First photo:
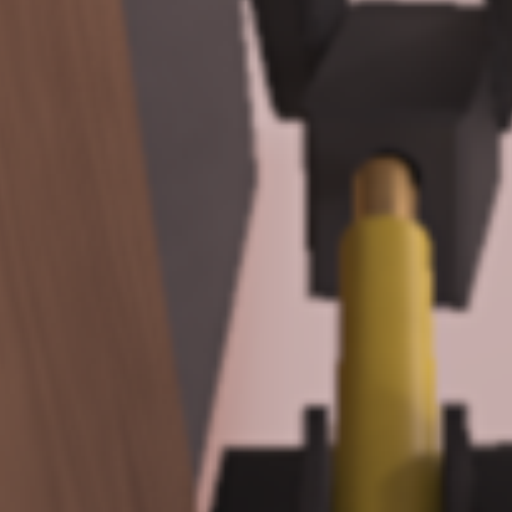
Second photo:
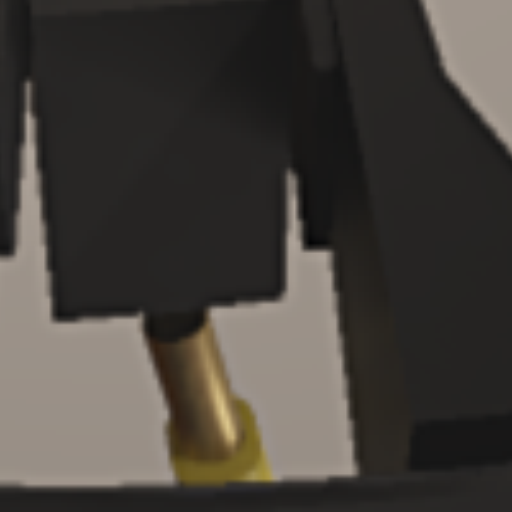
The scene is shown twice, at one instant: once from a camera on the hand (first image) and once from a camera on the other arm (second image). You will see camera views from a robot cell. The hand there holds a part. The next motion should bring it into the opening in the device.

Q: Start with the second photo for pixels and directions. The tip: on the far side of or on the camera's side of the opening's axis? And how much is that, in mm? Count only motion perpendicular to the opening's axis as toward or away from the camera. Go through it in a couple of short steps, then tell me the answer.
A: The second photo: tip at [174, 318], opening at [167, 256]
The first photo: tip at [383, 181], opening at [390, 177]
Let g be the gap along the axis, d the offset away from the second photo's camera, and s the offset to the right in the second photo
s ≈ 0.4 mm
In the second photo it looks 4.5 mm out along the axis: 0.69 g - 0.73 d = 4.5
In the first photo it looks 0.5 mm out along the axis: 0.48 g + 0.79 d - 0.39 s = 0.5
Solving: g = 4.5 mm, d = -1.9 mm
So: Camera's side, 1.9 mm
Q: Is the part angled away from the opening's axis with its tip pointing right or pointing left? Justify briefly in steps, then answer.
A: Tip at [174, 318]
20 mm back along its center line: [224, 476]
If it were straight, that would be at [176, 481]
The difference has a component of 48.3 px right
At about 13.36 px/mm, that's 48.3 / 13.36 = 3.6 mm
Its rear end leans asin(3.6 / 20) = 10° that way, so its tip points left
So: Left
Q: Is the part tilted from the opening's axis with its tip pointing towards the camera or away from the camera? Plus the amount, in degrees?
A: Towards, 1 degree
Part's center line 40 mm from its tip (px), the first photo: [385, 454]
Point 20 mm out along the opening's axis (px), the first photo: [346, 291]
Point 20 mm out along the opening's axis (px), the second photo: [170, 429]
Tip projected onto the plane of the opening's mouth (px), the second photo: [174, 275]
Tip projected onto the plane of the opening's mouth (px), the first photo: [392, 158]
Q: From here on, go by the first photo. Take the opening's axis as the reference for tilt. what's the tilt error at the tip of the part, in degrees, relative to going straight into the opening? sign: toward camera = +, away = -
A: -4°
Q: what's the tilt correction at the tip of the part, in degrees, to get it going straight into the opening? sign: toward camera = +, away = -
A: +4°
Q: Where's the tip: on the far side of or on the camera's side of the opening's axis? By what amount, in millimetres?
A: Camera's side, 1.8 mm
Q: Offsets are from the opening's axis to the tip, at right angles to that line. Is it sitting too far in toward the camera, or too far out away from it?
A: Too far in toward the camera
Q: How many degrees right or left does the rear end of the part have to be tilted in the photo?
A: 10° left.
